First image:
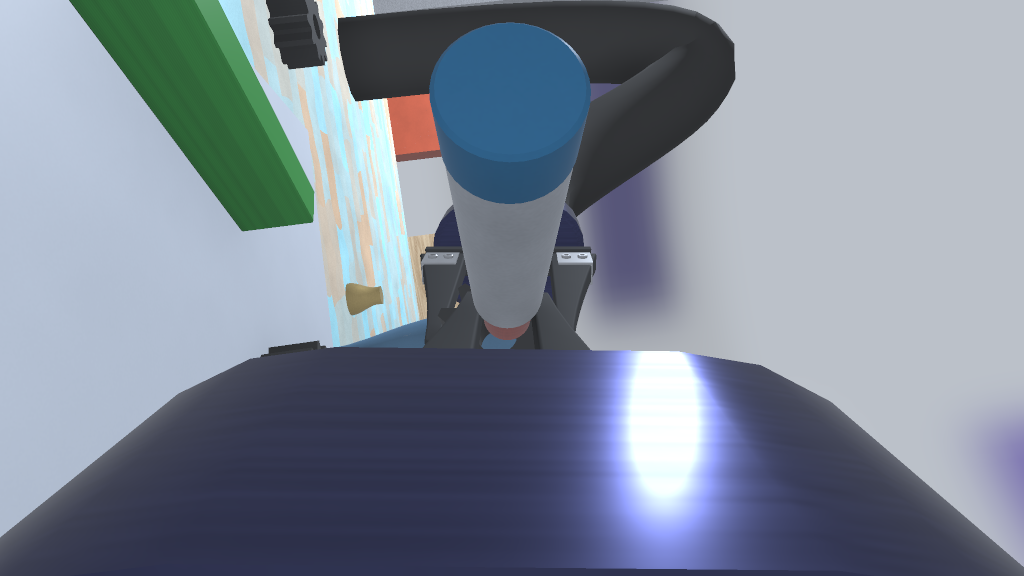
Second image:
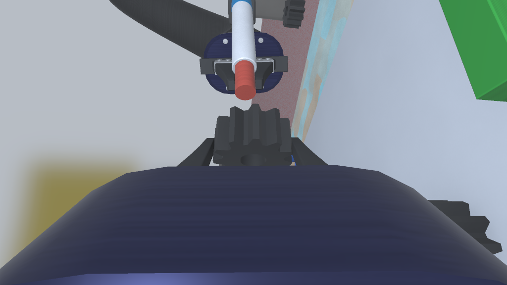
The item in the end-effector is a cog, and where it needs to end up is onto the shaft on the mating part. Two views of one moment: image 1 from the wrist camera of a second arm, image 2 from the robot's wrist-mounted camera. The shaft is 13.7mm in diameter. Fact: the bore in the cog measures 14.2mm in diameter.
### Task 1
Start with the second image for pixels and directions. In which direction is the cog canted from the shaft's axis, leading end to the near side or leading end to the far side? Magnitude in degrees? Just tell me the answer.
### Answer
Near side, 4°
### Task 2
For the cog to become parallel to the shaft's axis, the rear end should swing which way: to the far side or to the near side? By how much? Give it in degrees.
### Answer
Near side, 4°
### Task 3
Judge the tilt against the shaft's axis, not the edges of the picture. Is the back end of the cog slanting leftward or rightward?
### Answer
It slants leftward.
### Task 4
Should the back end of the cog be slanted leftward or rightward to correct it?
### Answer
It should be slanted rightward.
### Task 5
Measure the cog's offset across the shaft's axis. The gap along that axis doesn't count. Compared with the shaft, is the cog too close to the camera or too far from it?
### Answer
Too close
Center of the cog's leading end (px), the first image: (497, 333)
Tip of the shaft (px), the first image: (507, 317)
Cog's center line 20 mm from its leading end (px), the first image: (499, 347)
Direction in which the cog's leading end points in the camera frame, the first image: [-0.03, -0.35, -0.94]
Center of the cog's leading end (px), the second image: (252, 127)
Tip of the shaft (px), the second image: (245, 92)
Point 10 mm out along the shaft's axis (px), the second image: (245, 104)
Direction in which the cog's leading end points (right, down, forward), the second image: [-0.01, -0.85, 0.53]
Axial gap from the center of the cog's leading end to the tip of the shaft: 30 mm
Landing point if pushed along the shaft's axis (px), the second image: (250, 91)
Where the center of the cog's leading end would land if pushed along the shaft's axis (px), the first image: (495, 312)
